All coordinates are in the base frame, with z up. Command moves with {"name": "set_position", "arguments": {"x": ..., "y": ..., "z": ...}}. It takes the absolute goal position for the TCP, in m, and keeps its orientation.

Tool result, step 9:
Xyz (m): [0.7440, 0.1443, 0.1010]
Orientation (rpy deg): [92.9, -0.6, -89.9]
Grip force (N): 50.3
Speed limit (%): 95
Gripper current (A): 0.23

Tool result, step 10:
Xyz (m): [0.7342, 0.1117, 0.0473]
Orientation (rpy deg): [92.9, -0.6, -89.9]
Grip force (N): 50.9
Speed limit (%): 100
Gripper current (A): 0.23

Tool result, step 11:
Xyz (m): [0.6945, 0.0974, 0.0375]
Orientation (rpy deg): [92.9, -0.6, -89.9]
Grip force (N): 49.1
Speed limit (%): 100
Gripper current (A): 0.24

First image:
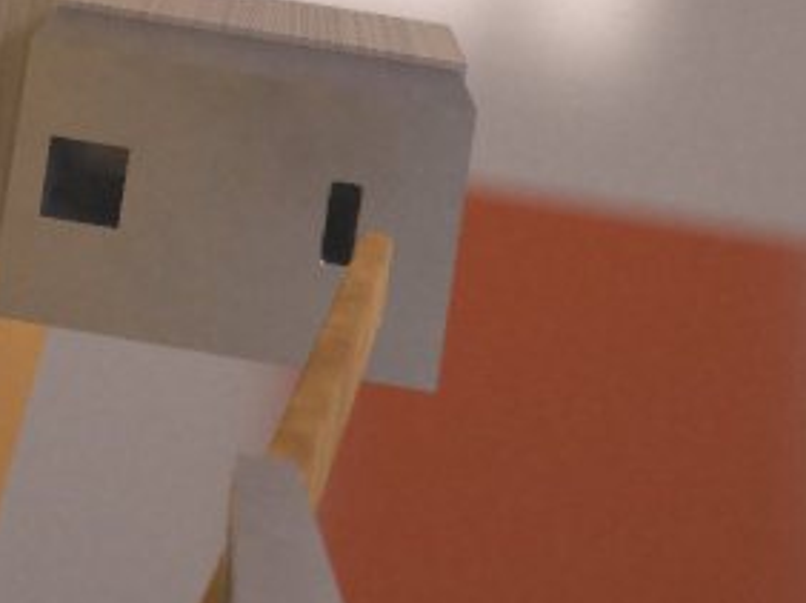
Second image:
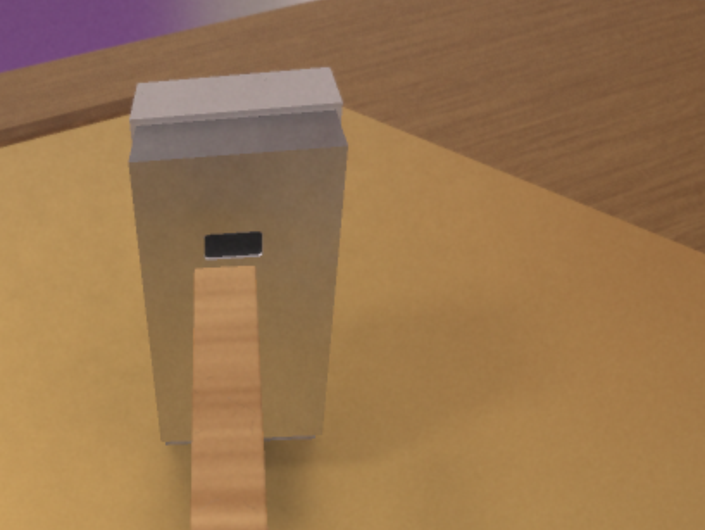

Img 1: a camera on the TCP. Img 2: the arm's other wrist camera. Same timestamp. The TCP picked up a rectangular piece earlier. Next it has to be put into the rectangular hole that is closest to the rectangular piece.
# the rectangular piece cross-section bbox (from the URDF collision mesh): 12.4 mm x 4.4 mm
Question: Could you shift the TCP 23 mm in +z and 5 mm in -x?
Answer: {"name": "set_position", "arguments": {"x": 0.6895, "y": 0.0974, "z": 0.0605}}
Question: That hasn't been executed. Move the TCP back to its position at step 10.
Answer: {"name": "set_position", "arguments": {"x": 0.7342, "y": 0.1117, "z": 0.0473}}
